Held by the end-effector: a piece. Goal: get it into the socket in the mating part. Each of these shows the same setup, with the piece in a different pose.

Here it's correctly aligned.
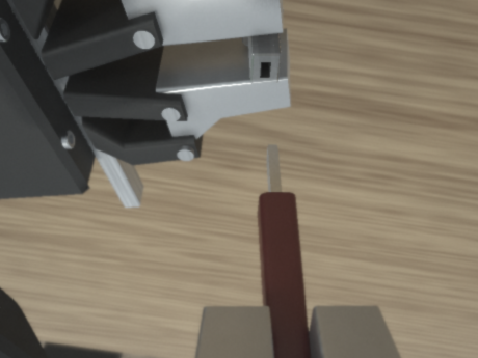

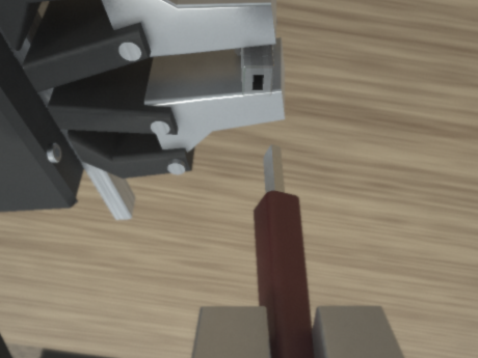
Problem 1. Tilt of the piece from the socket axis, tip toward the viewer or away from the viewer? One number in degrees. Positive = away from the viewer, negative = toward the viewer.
0

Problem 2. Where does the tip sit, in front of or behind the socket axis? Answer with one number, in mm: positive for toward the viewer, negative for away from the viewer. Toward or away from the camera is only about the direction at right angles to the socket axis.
-2

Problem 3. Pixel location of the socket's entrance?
[258, 82]

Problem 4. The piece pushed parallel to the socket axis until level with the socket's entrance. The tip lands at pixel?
[266, 89]

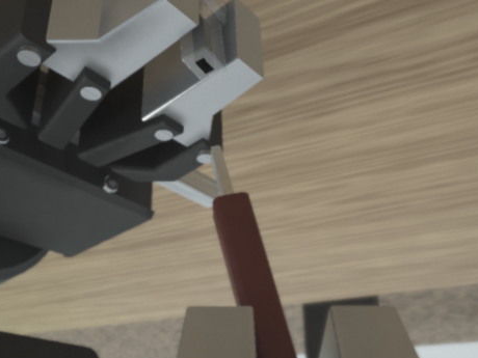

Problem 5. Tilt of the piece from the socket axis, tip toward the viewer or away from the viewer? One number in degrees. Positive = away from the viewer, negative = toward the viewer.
4

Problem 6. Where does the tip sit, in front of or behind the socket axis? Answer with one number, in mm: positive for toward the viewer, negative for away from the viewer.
-1

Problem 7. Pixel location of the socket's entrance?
[204, 66]

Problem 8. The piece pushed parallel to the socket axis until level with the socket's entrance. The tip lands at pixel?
[207, 69]

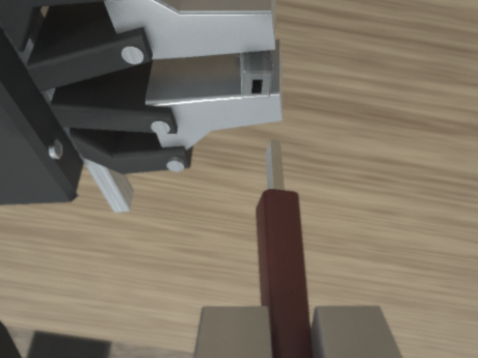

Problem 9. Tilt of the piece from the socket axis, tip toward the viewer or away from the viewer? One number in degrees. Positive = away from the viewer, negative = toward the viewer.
0

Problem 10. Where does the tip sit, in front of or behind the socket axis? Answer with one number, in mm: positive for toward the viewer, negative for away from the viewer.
2

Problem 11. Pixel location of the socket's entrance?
[256, 86]

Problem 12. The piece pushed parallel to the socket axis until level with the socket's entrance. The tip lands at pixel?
[267, 77]

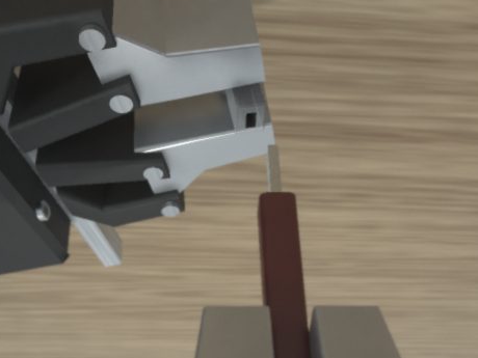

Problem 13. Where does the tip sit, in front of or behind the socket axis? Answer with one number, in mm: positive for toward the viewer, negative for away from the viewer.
2

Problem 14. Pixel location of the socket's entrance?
[250, 120]

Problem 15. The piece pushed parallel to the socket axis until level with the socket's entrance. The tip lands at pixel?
[259, 110]
